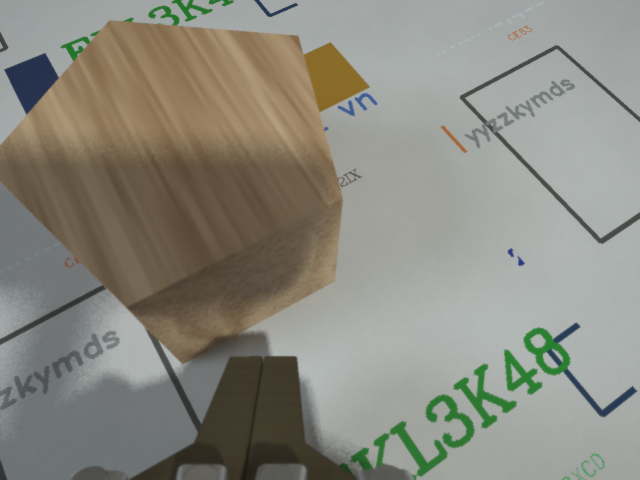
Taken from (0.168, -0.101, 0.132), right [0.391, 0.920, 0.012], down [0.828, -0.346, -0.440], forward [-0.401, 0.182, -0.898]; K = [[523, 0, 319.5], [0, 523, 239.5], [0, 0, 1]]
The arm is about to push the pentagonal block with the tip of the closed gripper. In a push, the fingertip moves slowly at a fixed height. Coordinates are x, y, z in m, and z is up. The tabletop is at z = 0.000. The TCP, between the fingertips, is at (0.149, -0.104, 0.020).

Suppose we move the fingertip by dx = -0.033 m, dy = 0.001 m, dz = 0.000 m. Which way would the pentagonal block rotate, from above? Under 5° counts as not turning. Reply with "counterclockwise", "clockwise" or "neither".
neither

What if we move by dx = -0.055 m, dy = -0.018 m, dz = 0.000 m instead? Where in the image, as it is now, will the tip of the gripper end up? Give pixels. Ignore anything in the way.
(117, 218)

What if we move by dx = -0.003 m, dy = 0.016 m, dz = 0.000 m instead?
(328, 361)

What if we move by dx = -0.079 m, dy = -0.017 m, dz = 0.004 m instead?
(94, 134)

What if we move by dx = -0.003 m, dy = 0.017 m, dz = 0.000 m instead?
(332, 363)
